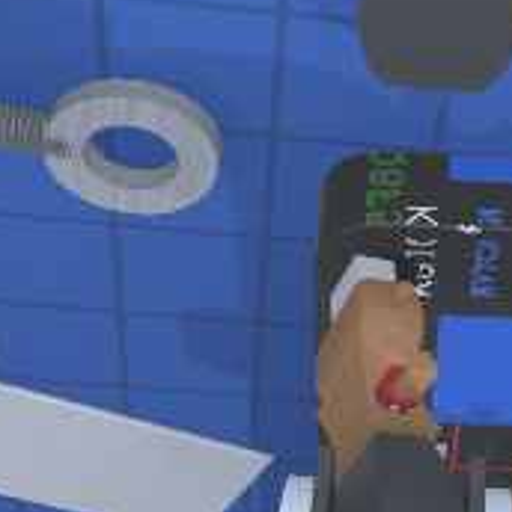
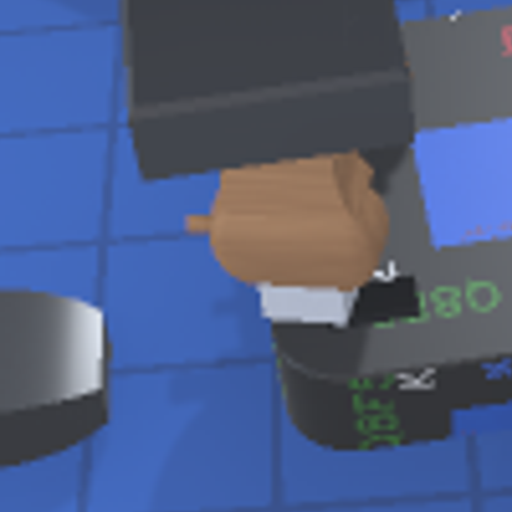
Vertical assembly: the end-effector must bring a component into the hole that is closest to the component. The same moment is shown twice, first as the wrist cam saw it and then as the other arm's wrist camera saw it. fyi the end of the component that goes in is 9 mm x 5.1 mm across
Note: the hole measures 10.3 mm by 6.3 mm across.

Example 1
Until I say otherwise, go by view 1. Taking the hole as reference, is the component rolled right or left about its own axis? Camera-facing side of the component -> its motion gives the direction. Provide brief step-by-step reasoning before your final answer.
Across its tip, its midline runs from x=343, y=275 to x=379, y=281
Matched to the hole, that would run from x=342, y=280 to x=380, y=277
So it's rolled about 20° right
Answer: right

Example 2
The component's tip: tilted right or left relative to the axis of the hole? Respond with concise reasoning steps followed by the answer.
Tip at x=361, y=278
30 mm back along its center line: x=383, y=500
If it were straight, that would be at x=347, y=503
The difference has a component of 36.4 px right
At about 9.33 px/mm, that's 36.4 / 9.33 = 3.9 mm
Its tail end leans asin(3.9 / 30) = 7° that way, so its tip points left
Answer: left

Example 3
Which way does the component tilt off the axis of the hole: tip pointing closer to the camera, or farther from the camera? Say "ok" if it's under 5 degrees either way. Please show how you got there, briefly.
If it were straight, the component would be seen about 53° from end-on
It's seen about 53° from end-on
Its tail end leans 53 - 53 = 0°
Answer: ok

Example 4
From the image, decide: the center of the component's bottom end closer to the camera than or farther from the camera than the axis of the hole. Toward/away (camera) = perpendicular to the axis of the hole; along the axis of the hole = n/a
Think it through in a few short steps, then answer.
View 1: tip at x=361, y=278, hole at x=392, y=279
View 2: tip at x=311, y=306, hole at x=372, y=302
Let g be the gap along the axis, d the offset away from view 1's camera, and s the offset to the right in view 1
s ≈ -4.0 mm
In view 1 it looks 0.1 mm out along the axis: 0.8 g + 0.6 d + 0.01 s = 0.1
In view 2 it looks -6.4 mm across the axis (right is positive): 1.0 d - 0.03 s = -6.4
Solving: g = 5.1 mm, d = -6.5 mm
Answer: closer

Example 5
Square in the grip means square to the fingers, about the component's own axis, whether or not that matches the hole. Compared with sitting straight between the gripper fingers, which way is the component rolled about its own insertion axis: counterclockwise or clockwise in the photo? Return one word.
clockwise

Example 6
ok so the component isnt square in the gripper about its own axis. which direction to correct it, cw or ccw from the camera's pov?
ccw
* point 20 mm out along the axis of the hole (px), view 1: x=387, y=412
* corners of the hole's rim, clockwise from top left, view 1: x=369, y=254, x=417, y=256, x=414, y=302, x=367, y=301
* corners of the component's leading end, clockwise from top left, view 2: x=279, y=289, x=356, y=295, x=344, y=324, x=267, y=318
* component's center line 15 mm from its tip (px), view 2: x=292, y=194
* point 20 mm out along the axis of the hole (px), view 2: x=356, y=170
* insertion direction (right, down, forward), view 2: [0.10, 0.69, 0.72]
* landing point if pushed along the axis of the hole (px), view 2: x=316, y=337
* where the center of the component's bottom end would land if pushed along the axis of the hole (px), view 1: x=363, y=247

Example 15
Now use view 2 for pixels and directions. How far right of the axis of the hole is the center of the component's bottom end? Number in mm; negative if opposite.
-6.5

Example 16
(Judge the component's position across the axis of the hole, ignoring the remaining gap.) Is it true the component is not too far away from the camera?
Yes
